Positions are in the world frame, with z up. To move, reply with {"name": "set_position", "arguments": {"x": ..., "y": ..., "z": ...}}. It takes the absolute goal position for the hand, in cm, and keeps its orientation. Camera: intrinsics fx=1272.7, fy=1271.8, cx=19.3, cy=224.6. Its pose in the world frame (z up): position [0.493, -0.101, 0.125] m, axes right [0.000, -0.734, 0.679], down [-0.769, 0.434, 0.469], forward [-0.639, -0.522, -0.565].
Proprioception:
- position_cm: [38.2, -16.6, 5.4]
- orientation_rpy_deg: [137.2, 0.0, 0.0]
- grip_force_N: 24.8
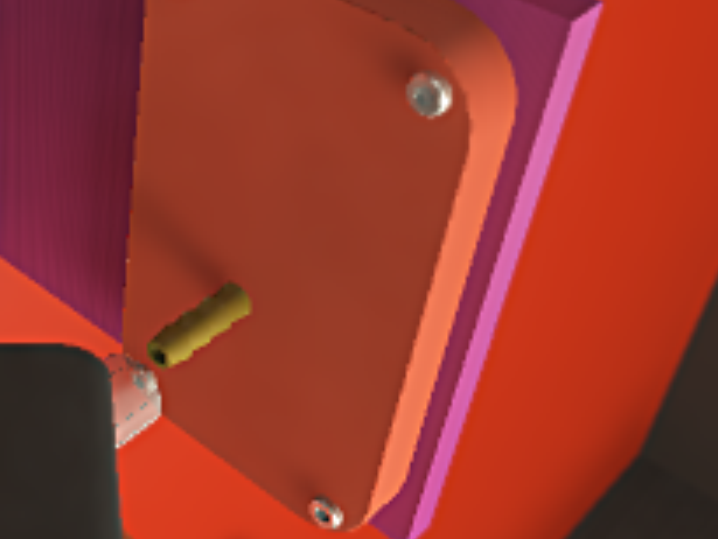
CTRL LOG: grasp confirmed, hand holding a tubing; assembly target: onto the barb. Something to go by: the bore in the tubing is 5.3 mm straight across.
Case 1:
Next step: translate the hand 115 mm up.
{"name": "set_position", "arguments": {"x": 38.2, "y": -16.6, "z": 16.9}}
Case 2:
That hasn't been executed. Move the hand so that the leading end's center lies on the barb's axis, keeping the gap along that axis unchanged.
{"name": "set_position", "arguments": {"x": 38.2, "y": -16.6, "z": 5.3}}
